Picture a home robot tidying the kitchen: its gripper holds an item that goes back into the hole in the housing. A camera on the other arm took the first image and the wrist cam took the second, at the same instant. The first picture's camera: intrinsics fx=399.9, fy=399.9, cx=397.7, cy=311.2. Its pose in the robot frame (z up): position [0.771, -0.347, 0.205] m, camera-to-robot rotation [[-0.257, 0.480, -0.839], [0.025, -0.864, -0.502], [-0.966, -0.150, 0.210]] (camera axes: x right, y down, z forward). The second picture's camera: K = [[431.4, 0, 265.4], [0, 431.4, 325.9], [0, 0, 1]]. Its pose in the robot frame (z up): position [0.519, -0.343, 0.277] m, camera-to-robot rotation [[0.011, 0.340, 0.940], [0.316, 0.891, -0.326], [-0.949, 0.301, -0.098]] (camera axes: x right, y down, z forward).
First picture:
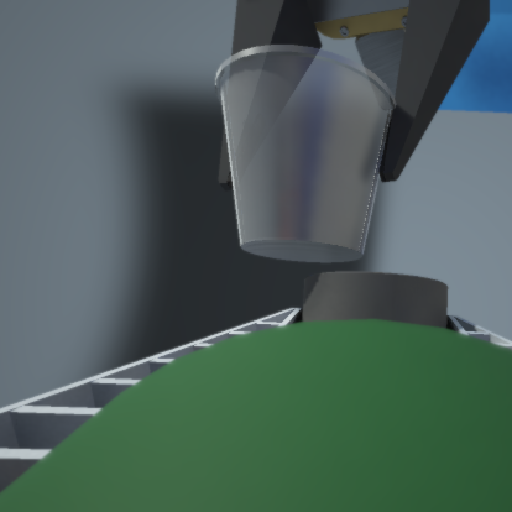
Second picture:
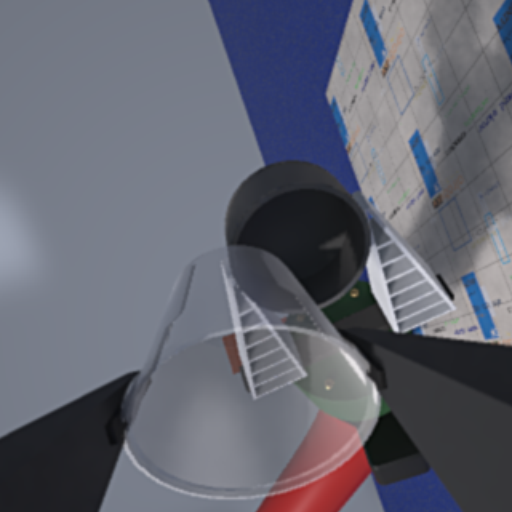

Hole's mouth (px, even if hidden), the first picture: (376, 284)
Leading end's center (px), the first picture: (303, 252)
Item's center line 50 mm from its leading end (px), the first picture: (309, 114)
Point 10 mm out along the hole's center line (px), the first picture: (378, 256)
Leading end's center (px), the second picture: (235, 301)
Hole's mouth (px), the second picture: (301, 254)
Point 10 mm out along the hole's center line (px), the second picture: (307, 268)
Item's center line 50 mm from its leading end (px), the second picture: (253, 417)
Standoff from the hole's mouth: 9.9 mm
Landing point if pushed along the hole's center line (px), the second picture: (233, 286)
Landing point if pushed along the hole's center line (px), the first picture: (302, 280)
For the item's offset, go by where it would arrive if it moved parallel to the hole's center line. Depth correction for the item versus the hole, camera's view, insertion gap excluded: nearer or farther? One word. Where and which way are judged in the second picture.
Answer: nearer
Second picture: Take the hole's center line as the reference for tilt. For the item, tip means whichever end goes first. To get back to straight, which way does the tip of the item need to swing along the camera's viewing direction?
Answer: Away from the camera
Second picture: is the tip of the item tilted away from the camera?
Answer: no
